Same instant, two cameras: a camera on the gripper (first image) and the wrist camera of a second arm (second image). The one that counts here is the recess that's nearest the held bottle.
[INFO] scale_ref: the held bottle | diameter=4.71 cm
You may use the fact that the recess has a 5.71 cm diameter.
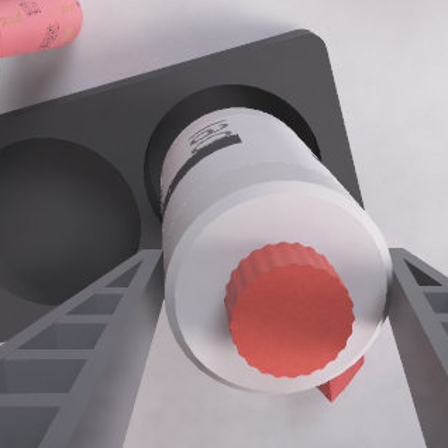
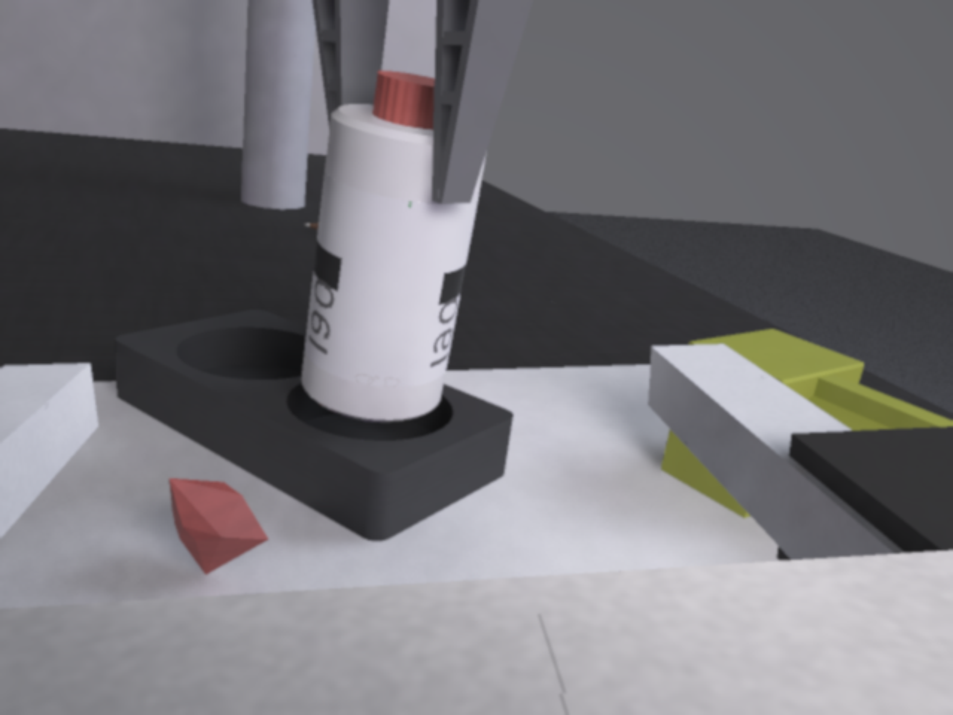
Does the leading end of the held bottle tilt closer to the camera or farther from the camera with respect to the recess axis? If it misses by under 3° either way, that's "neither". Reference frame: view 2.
Farther
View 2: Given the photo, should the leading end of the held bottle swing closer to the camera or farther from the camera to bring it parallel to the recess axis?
Closer
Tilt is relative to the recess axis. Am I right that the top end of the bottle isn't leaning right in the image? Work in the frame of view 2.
No
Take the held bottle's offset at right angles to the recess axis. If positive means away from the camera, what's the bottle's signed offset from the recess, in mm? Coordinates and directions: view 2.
-1.3 mm
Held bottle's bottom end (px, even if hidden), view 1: (236, 182)
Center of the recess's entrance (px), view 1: (233, 175)
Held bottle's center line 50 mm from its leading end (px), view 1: (257, 233)
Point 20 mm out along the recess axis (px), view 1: (233, 191)
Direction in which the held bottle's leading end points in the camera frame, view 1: [-0.14, -0.34, 0.93]
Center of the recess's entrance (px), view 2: (371, 403)
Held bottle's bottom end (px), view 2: (371, 390)
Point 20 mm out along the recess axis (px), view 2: (376, 349)
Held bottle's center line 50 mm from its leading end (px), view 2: (392, 250)
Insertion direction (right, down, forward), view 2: [-0.13, 0.93, 0.34]
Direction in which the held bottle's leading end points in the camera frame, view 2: [-0.18, 0.90, 0.40]
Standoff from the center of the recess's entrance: 5.6 mm
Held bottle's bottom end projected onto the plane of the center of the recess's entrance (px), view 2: (370, 405)
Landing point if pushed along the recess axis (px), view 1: (236, 177)
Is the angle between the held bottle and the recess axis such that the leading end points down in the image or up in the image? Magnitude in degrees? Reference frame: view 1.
0.0°
